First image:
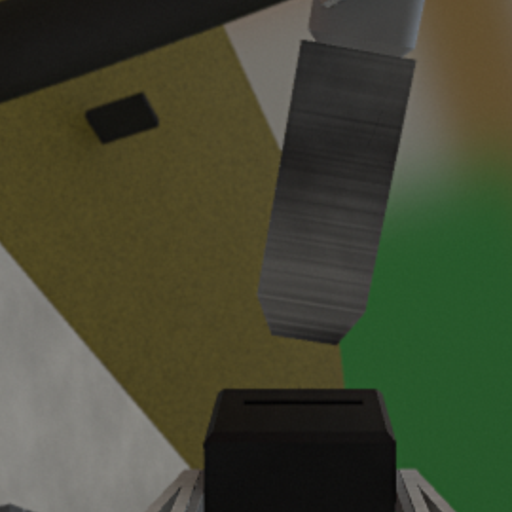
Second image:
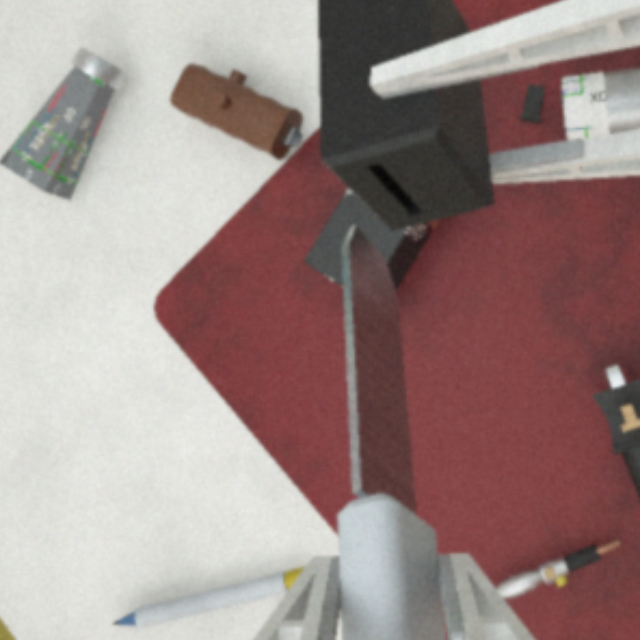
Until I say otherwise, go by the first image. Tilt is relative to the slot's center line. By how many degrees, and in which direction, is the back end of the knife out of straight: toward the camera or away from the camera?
6°, toward the camera
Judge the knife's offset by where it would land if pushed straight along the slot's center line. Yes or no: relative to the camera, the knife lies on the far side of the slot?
Yes
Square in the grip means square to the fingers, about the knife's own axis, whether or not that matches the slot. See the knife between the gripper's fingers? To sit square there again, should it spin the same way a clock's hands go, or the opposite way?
It should spin the same way as a clock's hands, by 26°.
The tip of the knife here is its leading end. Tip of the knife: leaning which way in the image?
Left
